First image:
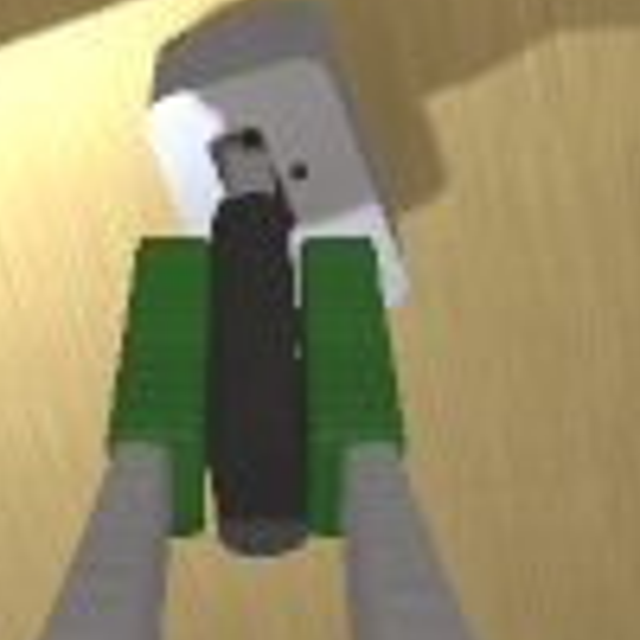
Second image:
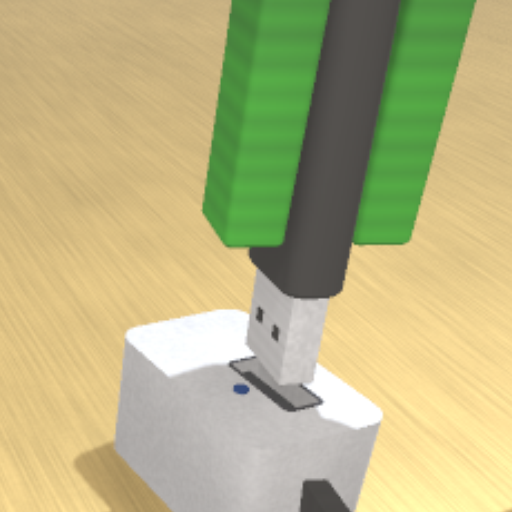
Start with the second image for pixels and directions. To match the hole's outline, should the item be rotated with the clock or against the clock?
against
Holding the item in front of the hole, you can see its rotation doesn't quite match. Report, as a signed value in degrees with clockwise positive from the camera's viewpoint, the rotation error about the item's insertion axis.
+16 degrees
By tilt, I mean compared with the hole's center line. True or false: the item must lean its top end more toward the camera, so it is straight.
True
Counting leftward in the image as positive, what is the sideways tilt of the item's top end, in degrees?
2°
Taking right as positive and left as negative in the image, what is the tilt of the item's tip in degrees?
2°
